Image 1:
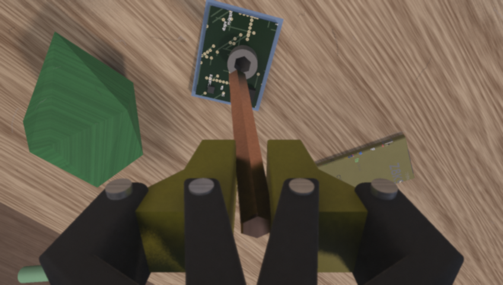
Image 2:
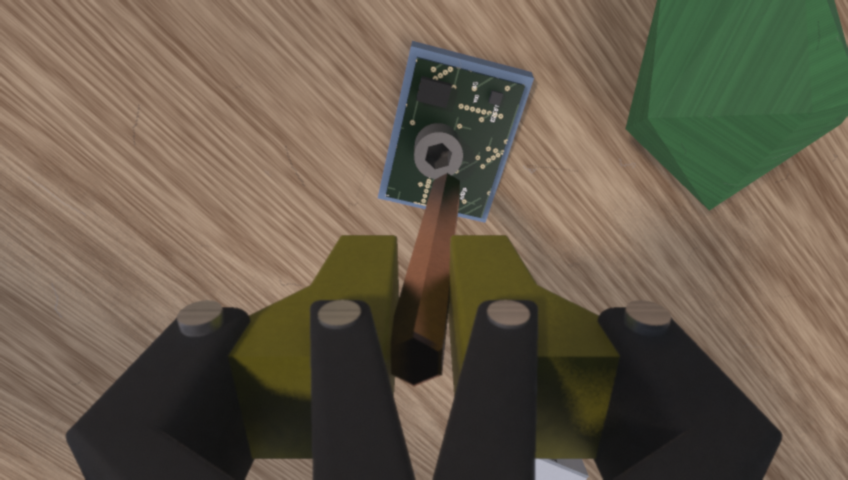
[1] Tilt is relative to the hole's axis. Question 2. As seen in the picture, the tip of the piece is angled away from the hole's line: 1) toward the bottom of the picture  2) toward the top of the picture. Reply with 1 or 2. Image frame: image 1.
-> 2
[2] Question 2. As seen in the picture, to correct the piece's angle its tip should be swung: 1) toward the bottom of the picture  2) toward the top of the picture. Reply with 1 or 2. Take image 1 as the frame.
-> 1
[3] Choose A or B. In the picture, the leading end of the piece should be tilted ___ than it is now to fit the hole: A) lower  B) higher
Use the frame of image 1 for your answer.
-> A
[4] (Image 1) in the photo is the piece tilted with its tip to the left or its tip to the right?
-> left
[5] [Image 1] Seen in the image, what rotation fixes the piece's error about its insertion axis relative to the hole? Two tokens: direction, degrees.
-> clockwise 14
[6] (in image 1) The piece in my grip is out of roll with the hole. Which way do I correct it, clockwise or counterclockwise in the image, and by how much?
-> Clockwise, by 14°.
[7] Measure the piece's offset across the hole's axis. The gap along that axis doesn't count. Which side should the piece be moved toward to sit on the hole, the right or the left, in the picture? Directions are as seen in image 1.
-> right
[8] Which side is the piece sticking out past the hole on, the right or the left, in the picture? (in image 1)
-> left
